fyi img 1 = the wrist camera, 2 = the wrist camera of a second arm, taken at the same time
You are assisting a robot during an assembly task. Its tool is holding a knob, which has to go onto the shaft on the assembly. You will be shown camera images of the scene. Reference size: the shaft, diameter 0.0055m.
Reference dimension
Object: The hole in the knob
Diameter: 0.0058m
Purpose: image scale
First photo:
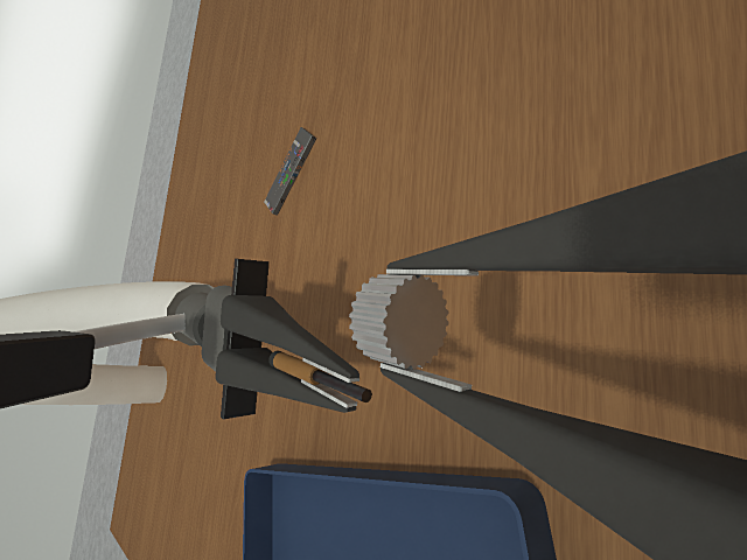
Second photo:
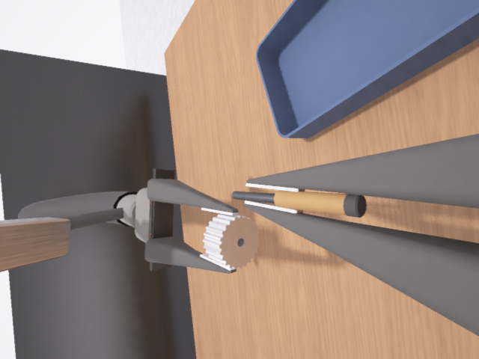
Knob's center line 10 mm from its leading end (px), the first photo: (400, 319)
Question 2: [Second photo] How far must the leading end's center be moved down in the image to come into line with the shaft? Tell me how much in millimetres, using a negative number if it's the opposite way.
-29.7
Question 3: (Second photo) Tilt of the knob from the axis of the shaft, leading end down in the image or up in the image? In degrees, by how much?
0 deg
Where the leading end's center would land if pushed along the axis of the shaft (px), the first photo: (383, 316)
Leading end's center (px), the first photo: (383, 316)
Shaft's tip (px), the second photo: (235, 195)
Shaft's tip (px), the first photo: (366, 395)
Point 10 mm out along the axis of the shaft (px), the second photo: (226, 194)
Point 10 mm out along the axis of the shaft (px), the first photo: (383, 402)
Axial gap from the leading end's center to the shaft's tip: 0.2 mm
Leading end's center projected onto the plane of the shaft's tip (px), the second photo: (241, 242)
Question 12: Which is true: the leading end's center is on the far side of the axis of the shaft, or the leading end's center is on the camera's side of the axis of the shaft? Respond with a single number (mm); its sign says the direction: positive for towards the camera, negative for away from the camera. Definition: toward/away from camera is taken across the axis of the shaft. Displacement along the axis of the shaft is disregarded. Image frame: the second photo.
-12.9
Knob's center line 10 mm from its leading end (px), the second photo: (231, 239)
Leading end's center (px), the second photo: (240, 242)
